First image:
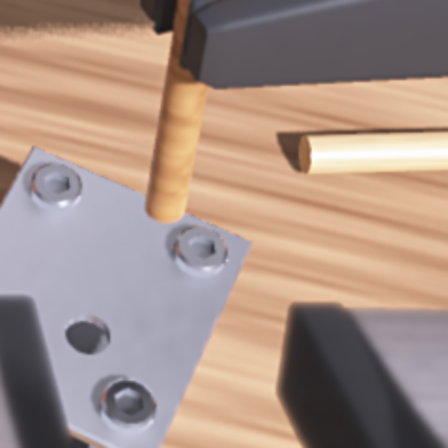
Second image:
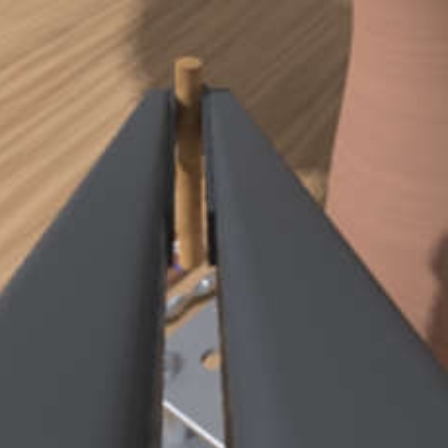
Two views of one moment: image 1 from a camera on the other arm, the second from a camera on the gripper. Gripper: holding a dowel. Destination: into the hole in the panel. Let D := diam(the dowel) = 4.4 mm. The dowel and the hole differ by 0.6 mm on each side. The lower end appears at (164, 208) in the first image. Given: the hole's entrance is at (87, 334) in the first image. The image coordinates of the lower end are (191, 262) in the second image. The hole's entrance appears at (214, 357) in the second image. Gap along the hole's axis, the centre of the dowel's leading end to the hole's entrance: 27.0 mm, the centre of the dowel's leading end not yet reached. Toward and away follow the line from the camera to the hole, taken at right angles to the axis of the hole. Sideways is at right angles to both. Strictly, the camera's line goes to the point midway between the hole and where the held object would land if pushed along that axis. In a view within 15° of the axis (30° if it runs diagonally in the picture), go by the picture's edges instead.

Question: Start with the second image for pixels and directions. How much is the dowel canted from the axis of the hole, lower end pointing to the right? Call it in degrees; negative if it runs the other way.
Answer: -9.8

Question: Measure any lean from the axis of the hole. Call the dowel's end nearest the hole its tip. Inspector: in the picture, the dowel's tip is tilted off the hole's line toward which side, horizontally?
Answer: Left

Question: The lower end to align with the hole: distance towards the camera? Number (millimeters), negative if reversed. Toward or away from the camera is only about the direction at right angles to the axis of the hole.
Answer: -4.7

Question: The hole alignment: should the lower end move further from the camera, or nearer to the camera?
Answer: Further
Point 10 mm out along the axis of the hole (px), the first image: (101, 295)
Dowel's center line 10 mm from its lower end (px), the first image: (175, 146)
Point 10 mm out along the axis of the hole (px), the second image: (205, 317)
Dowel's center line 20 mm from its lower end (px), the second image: (189, 165)
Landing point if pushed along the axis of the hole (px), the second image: (216, 376)
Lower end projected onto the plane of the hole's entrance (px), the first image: (121, 321)

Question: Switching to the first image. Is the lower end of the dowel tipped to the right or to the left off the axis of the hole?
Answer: Right
